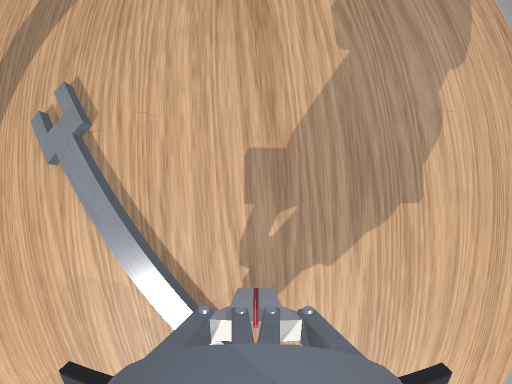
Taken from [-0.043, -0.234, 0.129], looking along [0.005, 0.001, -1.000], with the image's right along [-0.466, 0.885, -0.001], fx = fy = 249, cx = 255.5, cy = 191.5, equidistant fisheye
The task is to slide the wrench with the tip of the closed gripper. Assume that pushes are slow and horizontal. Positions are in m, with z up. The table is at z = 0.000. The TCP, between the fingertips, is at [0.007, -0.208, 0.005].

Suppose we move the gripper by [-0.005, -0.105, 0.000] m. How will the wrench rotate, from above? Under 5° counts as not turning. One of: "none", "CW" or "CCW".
none
